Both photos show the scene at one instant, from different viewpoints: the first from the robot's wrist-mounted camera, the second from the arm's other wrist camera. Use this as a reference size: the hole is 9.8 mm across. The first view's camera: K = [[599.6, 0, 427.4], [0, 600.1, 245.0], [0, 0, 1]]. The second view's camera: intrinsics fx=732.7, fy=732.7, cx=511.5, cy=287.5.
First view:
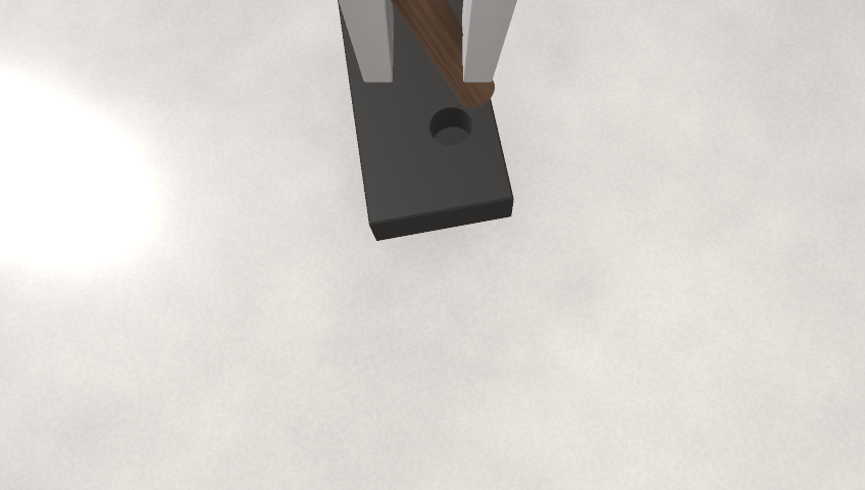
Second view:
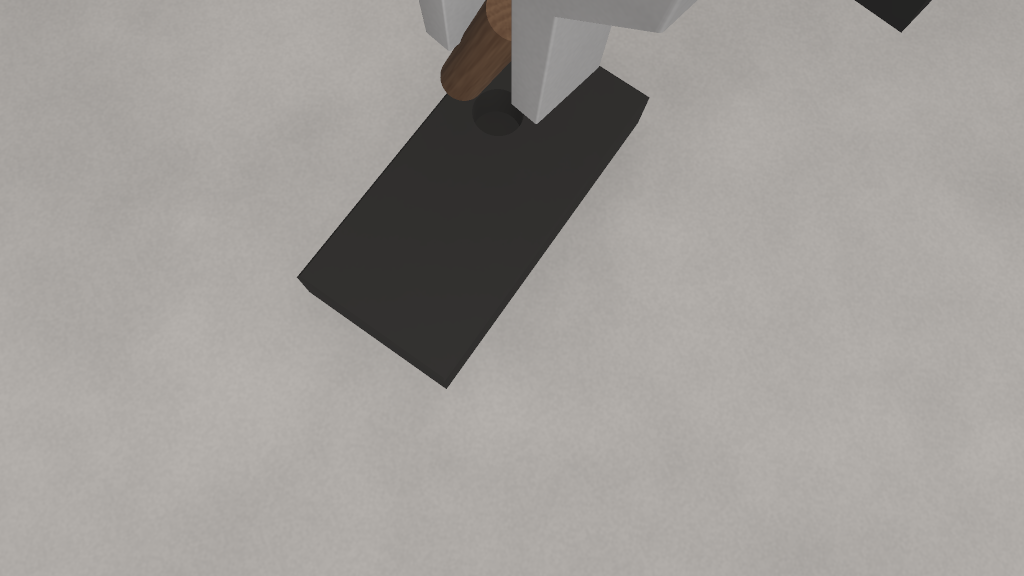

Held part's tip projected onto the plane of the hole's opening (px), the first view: (476, 112)
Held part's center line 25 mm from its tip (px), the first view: (428, 14)
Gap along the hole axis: 8.7 mm
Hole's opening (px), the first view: (450, 126)
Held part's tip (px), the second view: (462, 77)
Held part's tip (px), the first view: (476, 91)
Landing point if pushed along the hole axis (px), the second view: (463, 102)
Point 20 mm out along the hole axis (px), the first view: (446, 73)
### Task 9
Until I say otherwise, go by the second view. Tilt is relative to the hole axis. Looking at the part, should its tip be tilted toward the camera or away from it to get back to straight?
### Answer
toward
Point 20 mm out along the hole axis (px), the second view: (502, 51)
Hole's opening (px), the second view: (498, 112)
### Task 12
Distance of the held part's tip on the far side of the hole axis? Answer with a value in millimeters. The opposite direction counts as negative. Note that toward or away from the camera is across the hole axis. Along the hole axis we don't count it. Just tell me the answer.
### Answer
1.8
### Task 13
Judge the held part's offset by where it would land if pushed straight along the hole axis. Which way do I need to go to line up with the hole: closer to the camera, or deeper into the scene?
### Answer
Closer to the camera.
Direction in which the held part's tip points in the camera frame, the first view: [0.42, 0.33, 0.85]
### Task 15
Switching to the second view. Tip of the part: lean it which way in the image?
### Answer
Right
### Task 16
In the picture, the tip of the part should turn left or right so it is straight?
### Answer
right
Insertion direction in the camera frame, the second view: [-0.05, 0.26, 0.97]
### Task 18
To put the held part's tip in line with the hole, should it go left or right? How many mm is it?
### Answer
Right, 6.5 mm
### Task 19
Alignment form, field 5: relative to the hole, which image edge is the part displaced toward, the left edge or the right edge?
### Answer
Left edge
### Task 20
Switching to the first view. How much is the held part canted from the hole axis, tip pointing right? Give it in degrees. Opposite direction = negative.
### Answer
20
